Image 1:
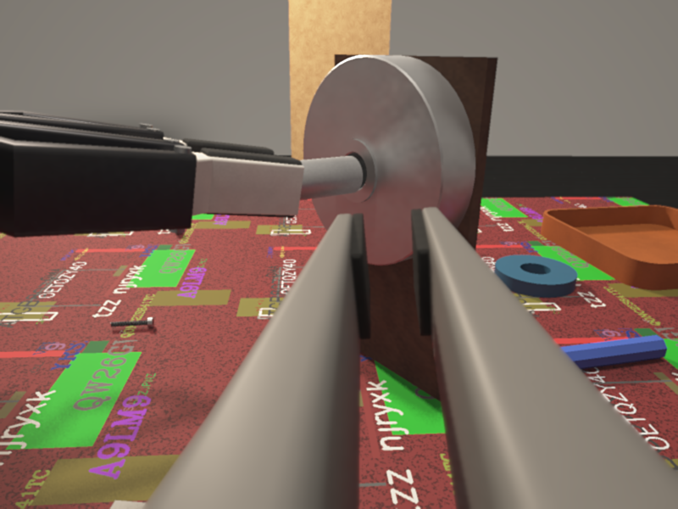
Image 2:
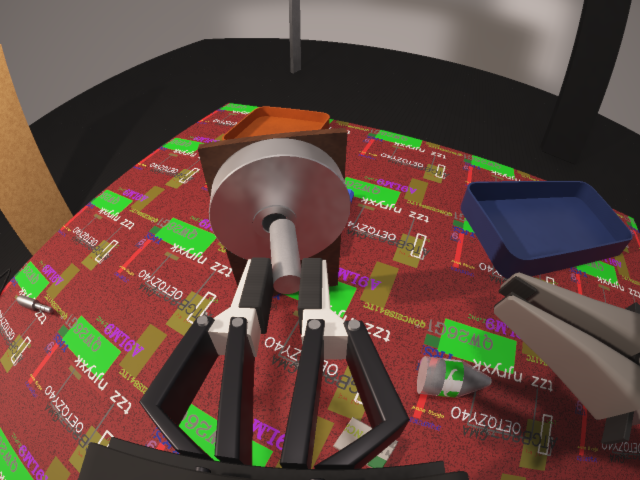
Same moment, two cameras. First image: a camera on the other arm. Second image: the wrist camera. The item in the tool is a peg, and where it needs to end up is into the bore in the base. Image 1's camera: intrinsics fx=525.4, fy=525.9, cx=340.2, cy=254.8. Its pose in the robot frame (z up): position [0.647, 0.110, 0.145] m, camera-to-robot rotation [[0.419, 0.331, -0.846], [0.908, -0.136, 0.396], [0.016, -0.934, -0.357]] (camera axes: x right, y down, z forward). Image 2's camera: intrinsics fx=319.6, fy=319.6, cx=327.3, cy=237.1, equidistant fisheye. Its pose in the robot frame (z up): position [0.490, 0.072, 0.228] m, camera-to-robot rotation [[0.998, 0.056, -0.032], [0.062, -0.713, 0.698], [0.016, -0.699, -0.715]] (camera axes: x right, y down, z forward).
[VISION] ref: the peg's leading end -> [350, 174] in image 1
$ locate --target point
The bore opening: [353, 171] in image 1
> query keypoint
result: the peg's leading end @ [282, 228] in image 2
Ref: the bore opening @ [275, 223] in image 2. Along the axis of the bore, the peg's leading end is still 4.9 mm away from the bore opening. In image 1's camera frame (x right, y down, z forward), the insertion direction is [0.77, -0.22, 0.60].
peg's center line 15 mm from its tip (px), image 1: [320, 178]
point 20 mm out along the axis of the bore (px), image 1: [315, 177]
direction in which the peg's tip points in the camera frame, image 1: [0.79, -0.18, 0.59]
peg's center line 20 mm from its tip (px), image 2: [284, 253]
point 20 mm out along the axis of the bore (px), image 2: [277, 248]
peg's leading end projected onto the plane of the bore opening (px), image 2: [281, 222]
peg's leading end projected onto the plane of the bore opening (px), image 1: [359, 173]

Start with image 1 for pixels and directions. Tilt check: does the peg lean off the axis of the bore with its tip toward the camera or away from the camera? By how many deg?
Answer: 1° toward

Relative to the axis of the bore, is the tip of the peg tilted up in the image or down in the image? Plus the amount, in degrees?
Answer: 2° down

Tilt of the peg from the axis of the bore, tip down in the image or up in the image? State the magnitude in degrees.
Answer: 2° down

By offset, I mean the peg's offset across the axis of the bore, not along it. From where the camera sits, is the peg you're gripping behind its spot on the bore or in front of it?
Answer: In front

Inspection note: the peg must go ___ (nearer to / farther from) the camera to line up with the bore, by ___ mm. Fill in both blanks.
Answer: Farther from, 3.7 mm
